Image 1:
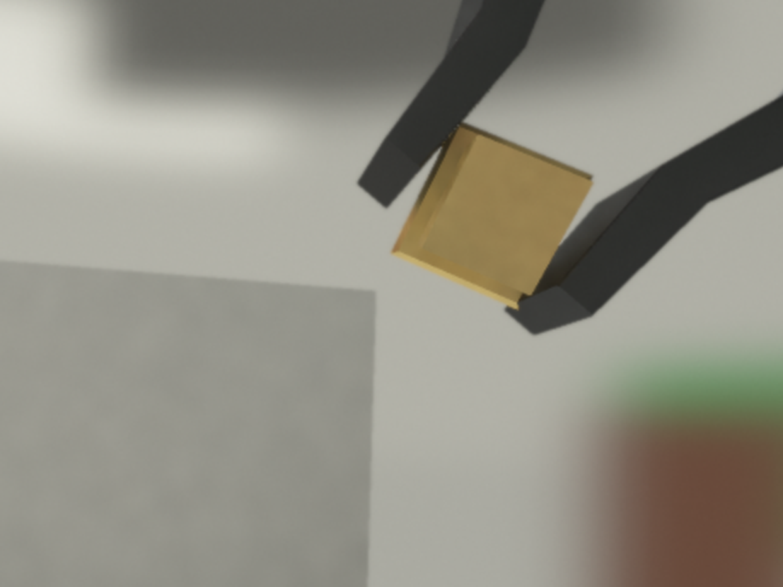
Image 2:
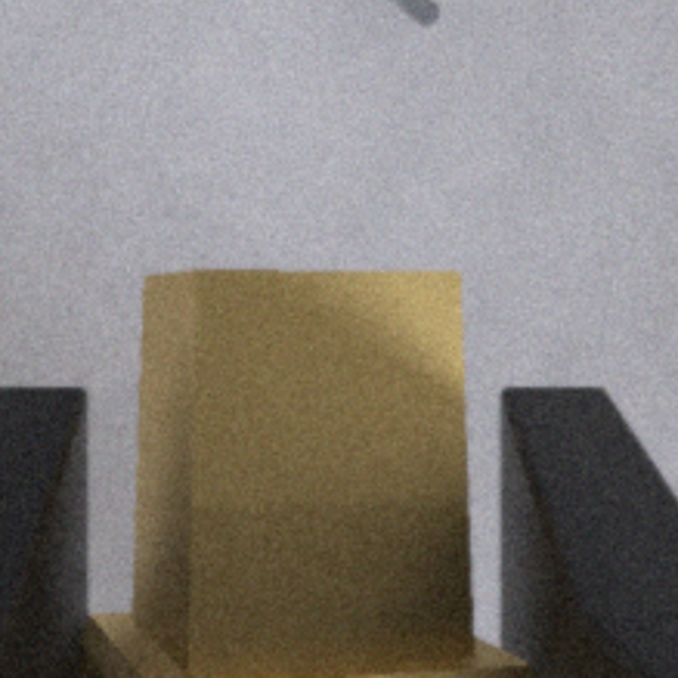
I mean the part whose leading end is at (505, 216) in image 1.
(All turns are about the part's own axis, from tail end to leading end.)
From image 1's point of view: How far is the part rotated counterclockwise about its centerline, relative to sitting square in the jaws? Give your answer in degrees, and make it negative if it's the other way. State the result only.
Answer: 16
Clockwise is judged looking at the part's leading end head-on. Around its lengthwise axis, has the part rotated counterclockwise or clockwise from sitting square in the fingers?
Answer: Counterclockwise
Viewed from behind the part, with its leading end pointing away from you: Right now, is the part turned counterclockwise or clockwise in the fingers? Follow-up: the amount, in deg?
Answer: 16° clockwise
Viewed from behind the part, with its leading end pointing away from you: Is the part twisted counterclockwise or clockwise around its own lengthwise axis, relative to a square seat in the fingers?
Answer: Clockwise
